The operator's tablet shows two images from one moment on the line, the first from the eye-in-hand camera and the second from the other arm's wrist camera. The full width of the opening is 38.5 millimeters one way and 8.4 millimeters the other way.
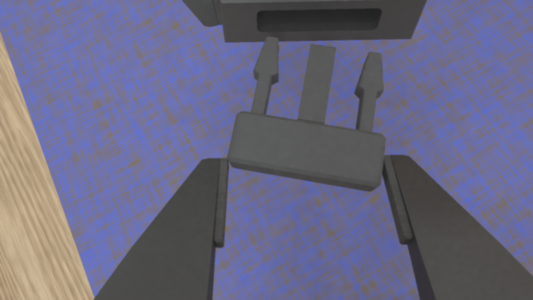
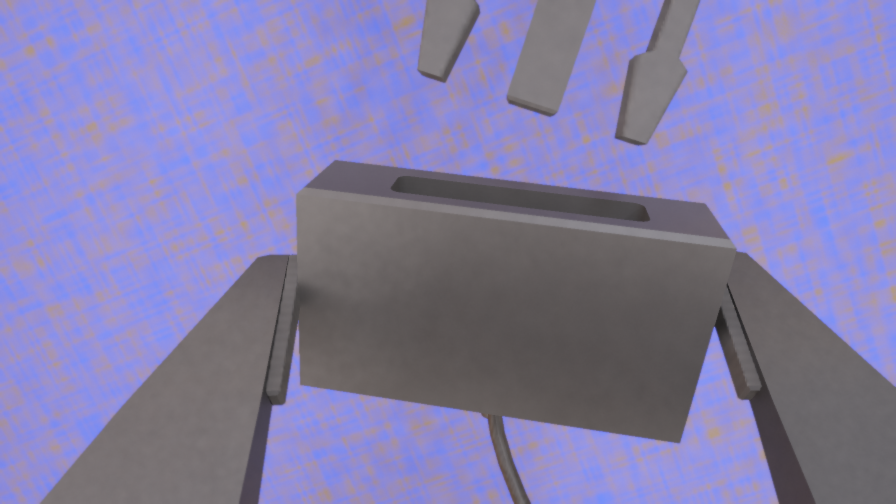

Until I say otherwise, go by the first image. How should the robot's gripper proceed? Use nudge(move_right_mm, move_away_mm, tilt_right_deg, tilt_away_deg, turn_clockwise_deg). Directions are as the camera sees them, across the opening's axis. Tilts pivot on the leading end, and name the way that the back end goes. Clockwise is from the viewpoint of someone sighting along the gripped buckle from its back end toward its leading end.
nudge(-0.1, 0.4, 14, -14, 0)

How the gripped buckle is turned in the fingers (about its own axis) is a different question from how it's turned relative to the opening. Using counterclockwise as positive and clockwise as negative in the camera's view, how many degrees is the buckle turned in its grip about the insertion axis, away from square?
+2°

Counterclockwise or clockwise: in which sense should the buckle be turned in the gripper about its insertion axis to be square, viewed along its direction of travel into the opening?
Clockwise

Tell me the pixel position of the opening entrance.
(318, 20)

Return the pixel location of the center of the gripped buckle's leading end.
(322, 50)

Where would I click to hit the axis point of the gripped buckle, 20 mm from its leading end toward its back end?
(311, 114)

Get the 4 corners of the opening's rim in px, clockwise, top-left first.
(256, 10), (383, 8), (376, 30), (257, 32)

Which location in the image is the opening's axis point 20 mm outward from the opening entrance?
(324, 68)

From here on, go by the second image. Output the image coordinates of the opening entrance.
(518, 197)

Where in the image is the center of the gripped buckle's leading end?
(530, 108)

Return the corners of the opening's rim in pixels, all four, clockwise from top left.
(399, 174), (643, 203), (652, 223), (388, 190)

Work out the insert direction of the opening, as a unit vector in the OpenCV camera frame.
[-0.08, 0.91, 0.42]

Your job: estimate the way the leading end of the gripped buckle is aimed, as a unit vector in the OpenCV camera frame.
[-0.31, 0.94, 0.16]

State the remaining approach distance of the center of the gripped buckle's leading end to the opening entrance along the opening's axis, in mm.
13.5 mm

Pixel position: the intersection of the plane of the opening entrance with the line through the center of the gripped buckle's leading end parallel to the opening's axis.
(518, 198)

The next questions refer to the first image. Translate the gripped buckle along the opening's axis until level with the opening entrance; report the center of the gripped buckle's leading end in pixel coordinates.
(318, 19)
